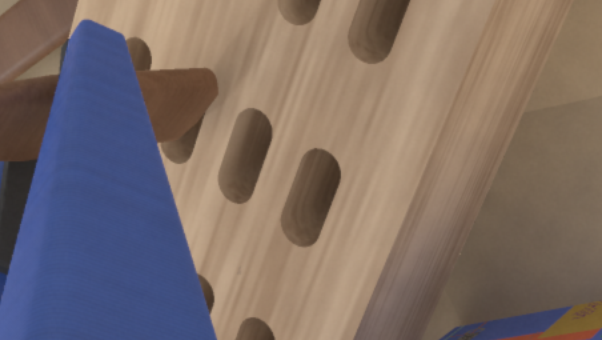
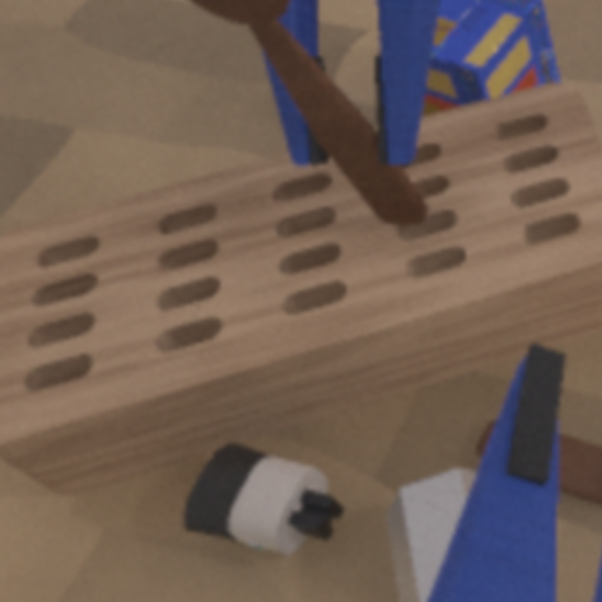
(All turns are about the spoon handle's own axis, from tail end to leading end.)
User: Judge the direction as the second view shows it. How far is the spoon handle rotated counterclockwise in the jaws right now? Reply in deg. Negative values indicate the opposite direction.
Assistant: 4

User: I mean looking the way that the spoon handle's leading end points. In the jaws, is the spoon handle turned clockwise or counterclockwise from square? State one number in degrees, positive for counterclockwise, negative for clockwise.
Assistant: 4
